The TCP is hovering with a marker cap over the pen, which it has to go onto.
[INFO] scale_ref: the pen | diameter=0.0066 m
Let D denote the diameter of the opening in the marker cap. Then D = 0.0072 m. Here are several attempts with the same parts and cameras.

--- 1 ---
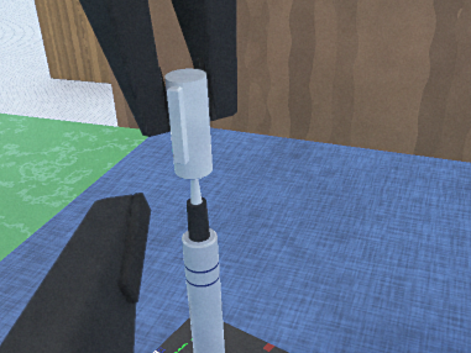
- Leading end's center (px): (193,170)
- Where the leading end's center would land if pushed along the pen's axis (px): (194,177)

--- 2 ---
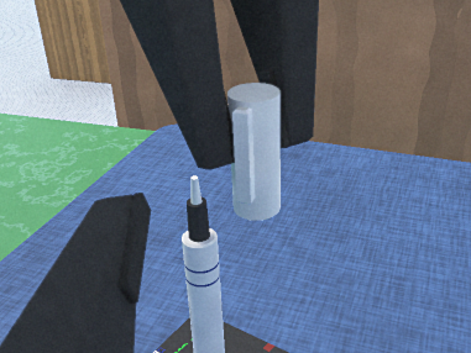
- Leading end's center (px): (256,207)
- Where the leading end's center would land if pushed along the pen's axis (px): (257,239)

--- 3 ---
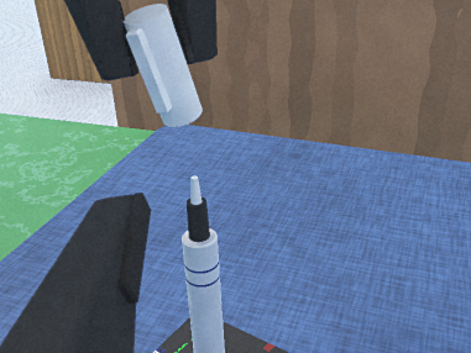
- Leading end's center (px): (182,116)
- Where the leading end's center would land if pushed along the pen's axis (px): (189,185)

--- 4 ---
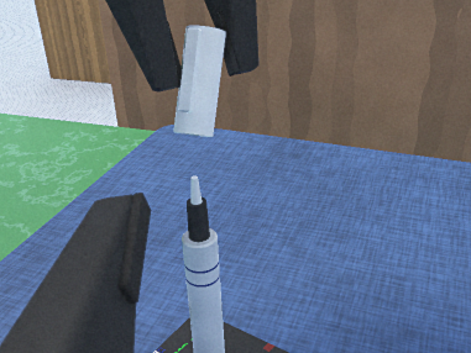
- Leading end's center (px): (193,134)
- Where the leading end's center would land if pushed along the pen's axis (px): (197,179)

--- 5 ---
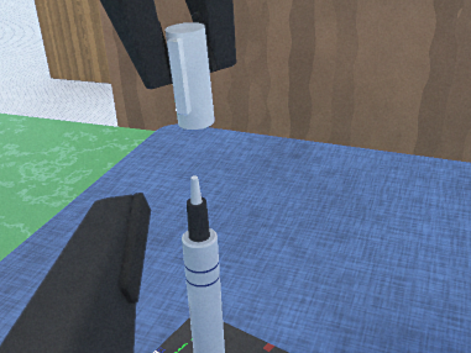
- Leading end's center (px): (196,122)
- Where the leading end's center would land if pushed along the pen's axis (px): (199,157)

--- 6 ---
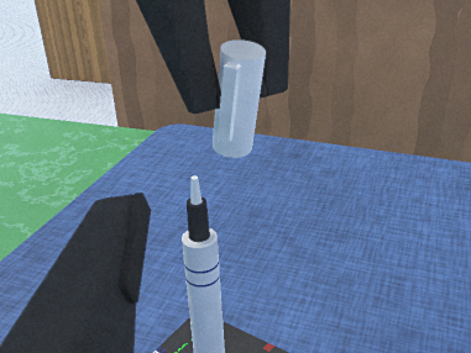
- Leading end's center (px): (232,146)
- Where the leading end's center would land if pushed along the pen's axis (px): (233,184)

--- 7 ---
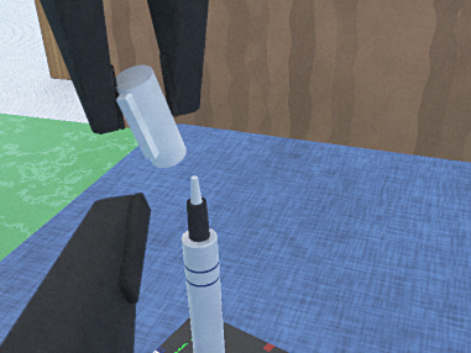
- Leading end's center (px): (169,155)
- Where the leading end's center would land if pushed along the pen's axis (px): (170,167)

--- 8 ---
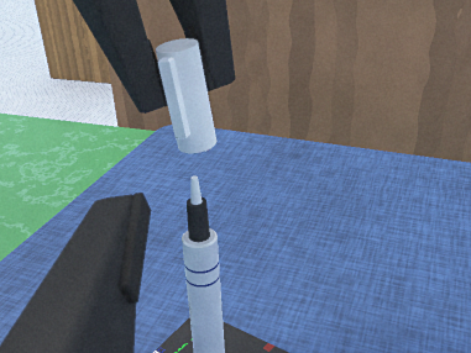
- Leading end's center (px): (197,144)
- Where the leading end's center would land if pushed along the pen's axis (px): (200,178)
